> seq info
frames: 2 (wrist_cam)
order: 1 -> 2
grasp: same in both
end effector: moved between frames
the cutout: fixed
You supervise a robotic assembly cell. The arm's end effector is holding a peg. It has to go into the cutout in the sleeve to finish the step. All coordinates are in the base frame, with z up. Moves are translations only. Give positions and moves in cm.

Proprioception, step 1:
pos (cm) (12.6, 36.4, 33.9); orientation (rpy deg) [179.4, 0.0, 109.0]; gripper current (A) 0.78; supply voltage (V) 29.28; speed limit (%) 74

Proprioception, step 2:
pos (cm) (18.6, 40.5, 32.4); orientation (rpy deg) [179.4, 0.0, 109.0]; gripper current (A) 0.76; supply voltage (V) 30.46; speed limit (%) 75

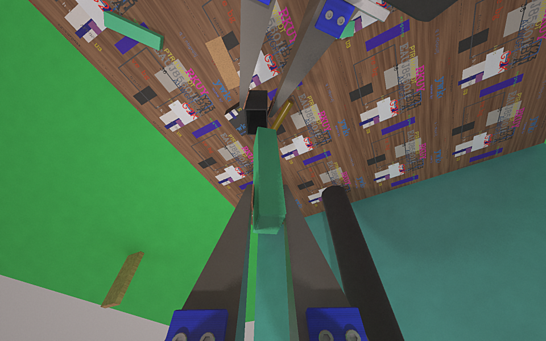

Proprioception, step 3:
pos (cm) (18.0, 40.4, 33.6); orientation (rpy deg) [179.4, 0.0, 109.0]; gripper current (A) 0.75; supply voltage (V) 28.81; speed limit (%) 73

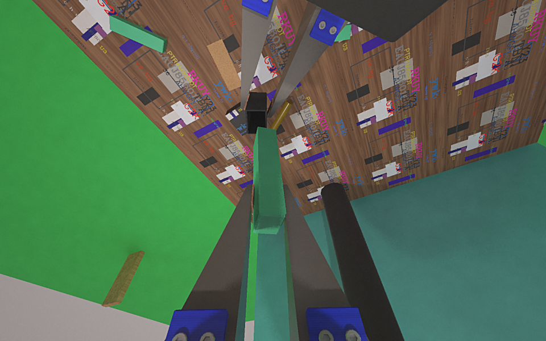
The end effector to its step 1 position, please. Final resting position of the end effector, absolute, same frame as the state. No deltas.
(12.6, 36.4, 33.9)
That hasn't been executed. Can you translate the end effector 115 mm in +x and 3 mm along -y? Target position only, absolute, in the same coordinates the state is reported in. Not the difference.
(29.5, 40.1, 33.6)
